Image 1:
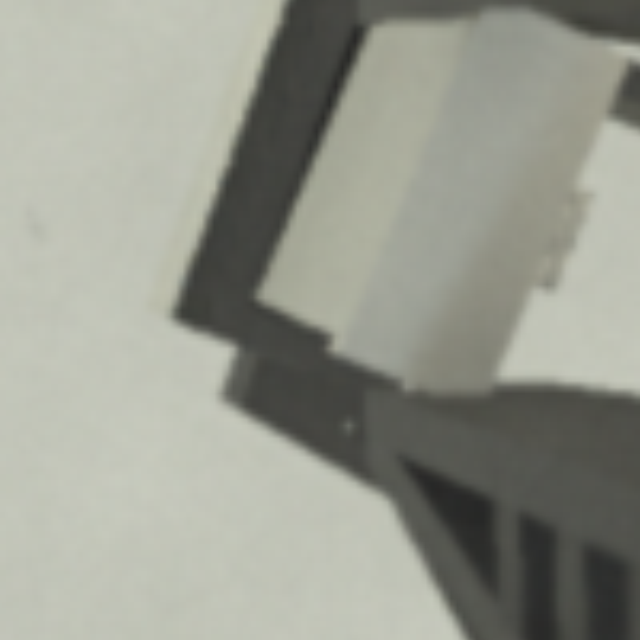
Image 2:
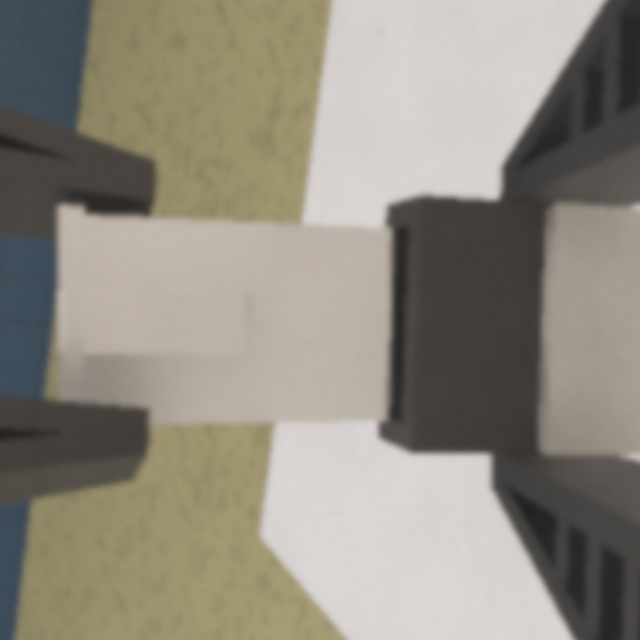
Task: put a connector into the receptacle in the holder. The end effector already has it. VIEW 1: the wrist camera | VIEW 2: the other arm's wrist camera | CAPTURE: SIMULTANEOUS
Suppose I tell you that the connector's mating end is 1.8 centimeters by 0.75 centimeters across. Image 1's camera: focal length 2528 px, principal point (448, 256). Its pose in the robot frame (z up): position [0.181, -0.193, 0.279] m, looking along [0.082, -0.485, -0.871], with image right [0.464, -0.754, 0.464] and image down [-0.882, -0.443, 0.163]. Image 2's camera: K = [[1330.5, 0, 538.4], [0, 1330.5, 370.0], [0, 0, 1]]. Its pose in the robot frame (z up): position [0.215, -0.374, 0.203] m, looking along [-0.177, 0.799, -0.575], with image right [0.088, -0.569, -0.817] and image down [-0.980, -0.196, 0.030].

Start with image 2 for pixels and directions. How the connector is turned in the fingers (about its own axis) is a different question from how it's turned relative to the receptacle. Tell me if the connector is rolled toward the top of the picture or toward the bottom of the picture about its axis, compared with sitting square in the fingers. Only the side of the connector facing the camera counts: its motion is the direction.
Down

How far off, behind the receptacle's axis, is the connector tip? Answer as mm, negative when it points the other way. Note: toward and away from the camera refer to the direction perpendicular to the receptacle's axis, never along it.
0.0

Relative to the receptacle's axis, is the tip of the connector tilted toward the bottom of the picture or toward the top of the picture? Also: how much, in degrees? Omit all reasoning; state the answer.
Up, 1°

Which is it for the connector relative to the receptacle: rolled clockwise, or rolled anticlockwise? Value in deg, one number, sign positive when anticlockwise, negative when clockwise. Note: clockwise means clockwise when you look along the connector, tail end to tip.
-3
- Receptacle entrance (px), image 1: (363, 186)
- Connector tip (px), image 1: (369, 186)
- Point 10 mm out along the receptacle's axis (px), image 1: (399, 188)
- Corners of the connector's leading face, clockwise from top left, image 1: (371, 26), (481, 75), (367, 345), (255, 298)
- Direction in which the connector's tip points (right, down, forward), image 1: [-0.23, -0.06, 0.97]
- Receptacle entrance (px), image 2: (395, 323)
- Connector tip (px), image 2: (382, 322)
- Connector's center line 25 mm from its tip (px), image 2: (106, 318)
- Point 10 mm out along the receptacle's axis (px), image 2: (290, 319)
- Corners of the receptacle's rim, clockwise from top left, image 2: (389, 228), (409, 224), (402, 423), (383, 416)
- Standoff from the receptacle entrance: 1.3 mm
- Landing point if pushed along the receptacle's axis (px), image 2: (395, 322)
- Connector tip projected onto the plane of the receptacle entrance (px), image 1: (364, 186)
